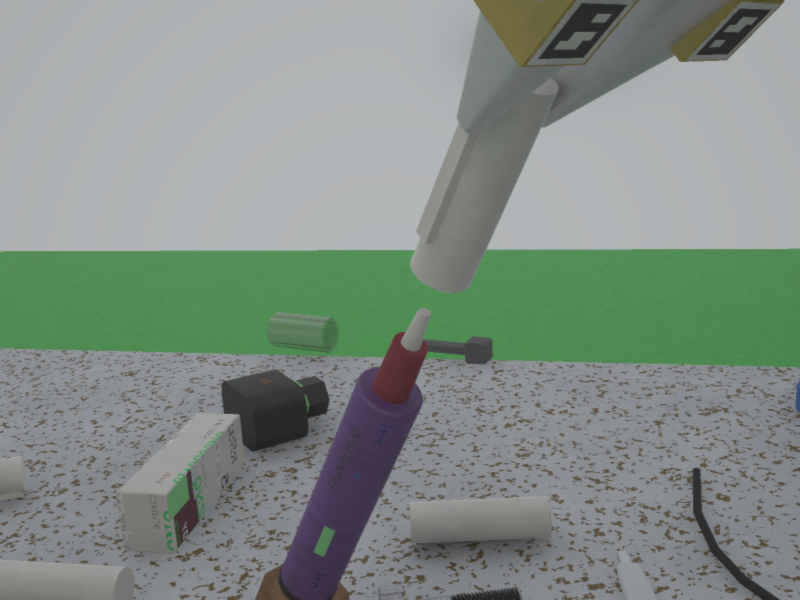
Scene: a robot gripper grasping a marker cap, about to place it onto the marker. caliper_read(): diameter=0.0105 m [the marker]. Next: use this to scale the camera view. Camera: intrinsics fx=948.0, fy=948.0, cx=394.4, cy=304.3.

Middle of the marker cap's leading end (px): (440, 273)
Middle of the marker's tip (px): (424, 311)
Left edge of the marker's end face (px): (419, 309)
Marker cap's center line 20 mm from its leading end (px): (469, 205)
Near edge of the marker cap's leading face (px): (433, 289)
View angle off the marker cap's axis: 58°
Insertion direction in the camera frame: [-0.31, 0.76, 0.57]
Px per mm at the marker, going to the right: 4.0
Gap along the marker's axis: 11.3 mm
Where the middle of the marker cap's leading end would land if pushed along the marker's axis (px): (425, 308)
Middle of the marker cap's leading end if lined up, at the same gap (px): (440, 276)
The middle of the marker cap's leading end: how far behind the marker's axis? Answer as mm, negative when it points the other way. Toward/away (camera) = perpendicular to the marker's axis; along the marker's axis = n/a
1.4
